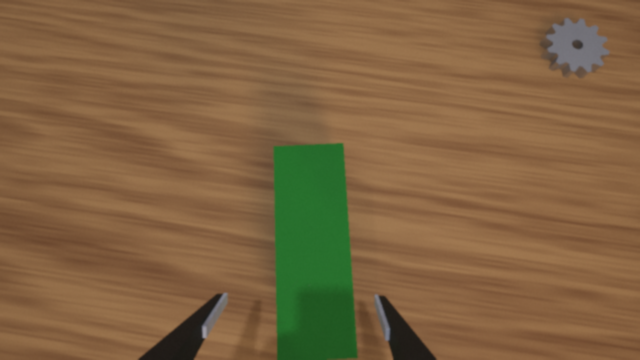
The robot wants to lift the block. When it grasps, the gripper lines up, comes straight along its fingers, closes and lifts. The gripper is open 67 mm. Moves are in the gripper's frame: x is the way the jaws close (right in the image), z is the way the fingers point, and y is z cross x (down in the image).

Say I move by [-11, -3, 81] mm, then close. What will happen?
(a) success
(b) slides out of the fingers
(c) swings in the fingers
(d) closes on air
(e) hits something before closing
e

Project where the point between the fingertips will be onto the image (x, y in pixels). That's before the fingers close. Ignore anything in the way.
[293, 242]

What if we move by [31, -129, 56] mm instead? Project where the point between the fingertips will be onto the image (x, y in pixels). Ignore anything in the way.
[361, 40]

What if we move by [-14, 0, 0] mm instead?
[270, 298]

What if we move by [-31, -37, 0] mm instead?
[232, 217]

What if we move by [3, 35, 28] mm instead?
[310, 337]

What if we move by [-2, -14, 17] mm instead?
[299, 257]

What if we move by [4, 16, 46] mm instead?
[313, 290]

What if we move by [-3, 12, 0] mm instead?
[293, 323]
